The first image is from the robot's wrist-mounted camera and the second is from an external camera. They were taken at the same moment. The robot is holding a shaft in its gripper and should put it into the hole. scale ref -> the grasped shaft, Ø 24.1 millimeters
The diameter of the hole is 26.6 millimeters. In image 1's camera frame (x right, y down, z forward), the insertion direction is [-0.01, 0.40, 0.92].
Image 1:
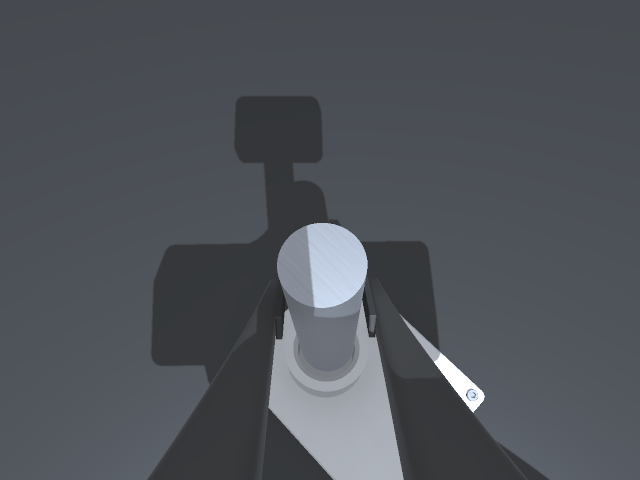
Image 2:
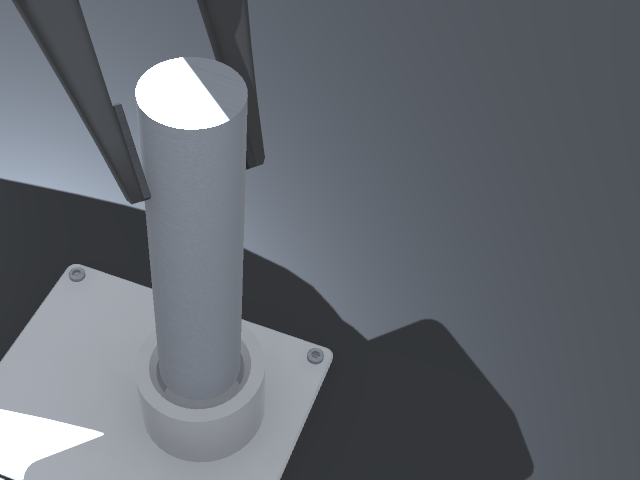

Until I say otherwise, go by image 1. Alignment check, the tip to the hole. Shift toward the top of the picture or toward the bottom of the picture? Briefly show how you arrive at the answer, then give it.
Tip at (327, 344), hole at (326, 347)
Gap along the axis ≈ 1.5 mm
Pushed straight in, it lands at (327, 345)
Its miss has a component of 2.3 px toward the top of the picture
Scale that way ≈ 2.17 px/mm
Offset = 2.3 / 2.17 = 1.1 mm
So: Down

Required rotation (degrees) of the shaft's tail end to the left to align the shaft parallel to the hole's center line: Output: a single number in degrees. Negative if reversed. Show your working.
Tip at (327, 344)
50 mm back along its center line: (325, 317)
If it were straight, that would be at (330, 316)
The difference has a component of 4.4 px to the left
At about 2.72 px/mm, that's 4.4 / 2.72 = 1.6 mm
Its tail end leans asin(1.6 / 50) = 2° that way, so its tip points to the right
So: -2

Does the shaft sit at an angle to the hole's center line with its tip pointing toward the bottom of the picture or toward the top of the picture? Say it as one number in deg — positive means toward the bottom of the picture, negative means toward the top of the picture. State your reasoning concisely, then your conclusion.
Tip at (327, 344)
50 mm back along its center line: (325, 317)
If it were straight, that would be at (330, 316)
The difference has a component of 0.2 px toward the bottom of the picture
At about 2.66 px/mm, that's 0.2 / 2.66 = 0.1 mm
Its tail end leans asin(0.1 / 50) = 0° that way
So: 0
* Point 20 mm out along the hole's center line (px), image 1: (327, 338)
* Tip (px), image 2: (200, 365)
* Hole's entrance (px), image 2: (200, 364)
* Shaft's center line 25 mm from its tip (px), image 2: (198, 315)
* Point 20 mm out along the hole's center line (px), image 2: (197, 326)
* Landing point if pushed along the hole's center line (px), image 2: (200, 368)
